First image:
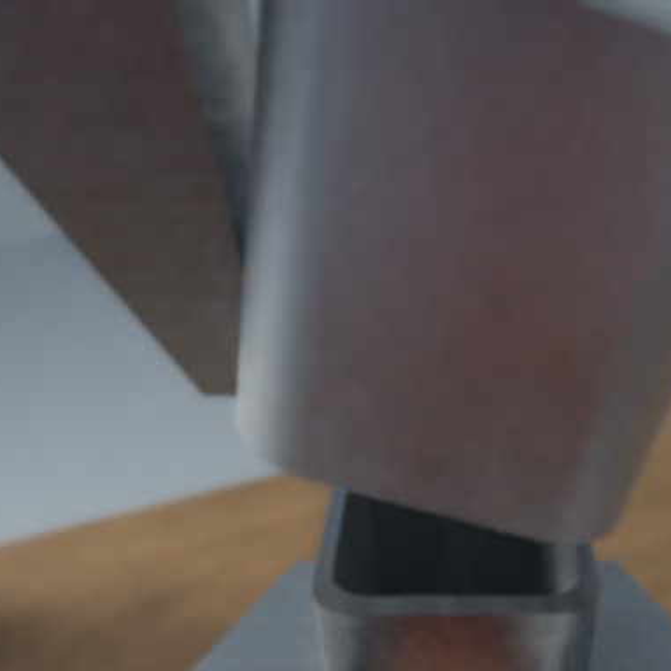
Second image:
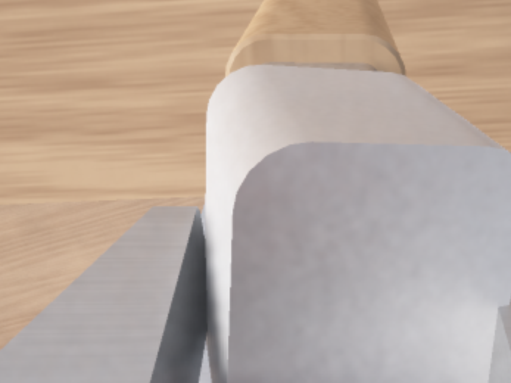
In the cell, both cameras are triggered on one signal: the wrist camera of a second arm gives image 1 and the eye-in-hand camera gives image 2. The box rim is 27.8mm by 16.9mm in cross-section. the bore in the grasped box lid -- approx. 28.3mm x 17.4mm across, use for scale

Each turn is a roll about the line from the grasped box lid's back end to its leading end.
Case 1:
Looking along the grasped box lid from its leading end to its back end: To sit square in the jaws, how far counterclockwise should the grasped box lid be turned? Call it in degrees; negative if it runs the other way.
-6.2
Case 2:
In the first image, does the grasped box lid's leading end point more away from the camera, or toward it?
away
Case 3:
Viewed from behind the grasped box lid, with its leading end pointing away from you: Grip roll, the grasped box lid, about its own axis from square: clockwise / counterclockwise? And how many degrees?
6.2° clockwise
